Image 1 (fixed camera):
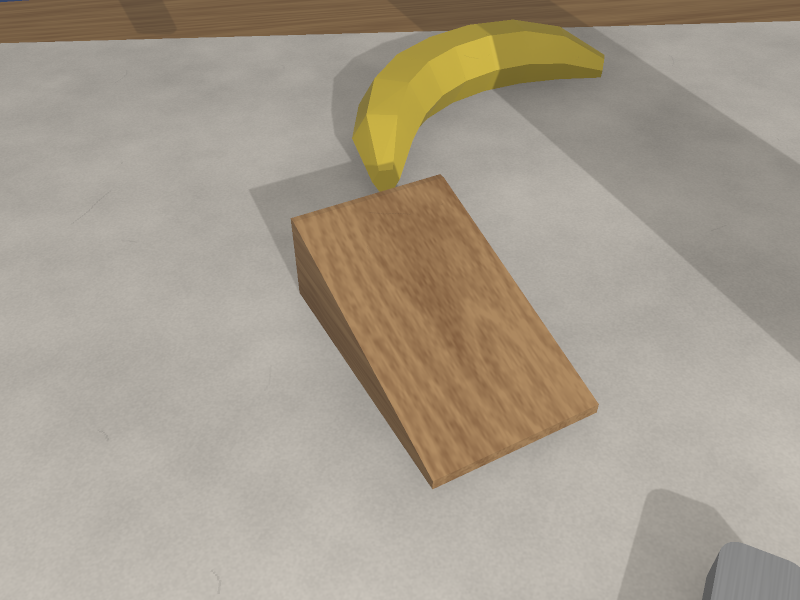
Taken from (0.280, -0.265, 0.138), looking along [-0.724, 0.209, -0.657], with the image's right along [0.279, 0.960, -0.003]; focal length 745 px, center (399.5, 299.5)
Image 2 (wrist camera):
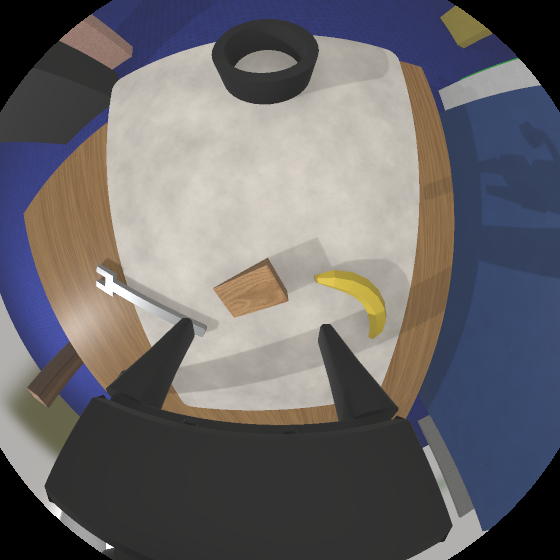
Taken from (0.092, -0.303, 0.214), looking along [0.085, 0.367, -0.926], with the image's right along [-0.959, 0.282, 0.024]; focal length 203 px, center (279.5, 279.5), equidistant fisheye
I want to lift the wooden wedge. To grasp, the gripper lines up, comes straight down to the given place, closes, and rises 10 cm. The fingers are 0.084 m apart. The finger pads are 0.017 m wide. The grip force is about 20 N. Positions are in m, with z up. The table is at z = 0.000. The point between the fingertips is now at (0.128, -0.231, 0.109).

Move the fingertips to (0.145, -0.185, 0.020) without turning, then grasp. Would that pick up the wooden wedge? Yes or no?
No

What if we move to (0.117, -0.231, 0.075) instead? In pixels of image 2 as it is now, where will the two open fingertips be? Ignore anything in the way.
(218, 300) and (323, 304)

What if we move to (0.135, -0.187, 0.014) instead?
(232, 312) and (304, 314)
